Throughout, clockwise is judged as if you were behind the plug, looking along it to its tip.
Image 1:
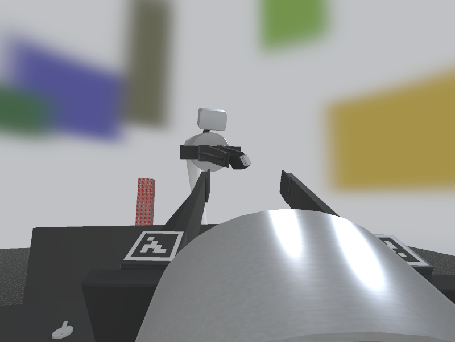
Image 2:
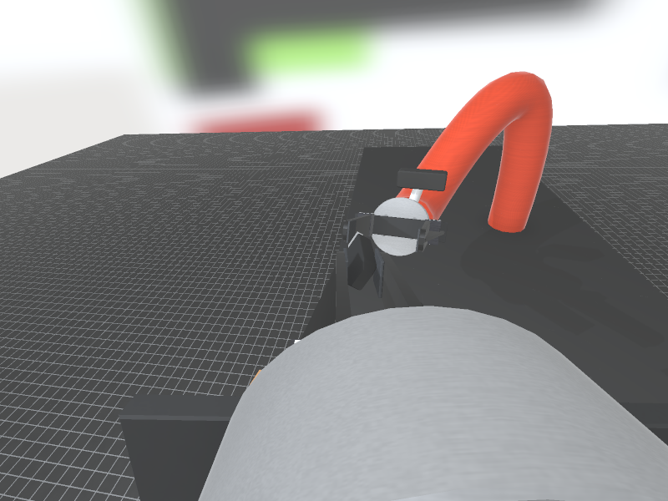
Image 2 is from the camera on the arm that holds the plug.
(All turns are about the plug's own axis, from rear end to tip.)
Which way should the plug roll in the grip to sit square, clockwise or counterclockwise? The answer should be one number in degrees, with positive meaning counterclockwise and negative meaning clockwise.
30
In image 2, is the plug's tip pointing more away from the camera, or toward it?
Away
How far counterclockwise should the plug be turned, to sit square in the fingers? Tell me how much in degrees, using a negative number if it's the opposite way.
30
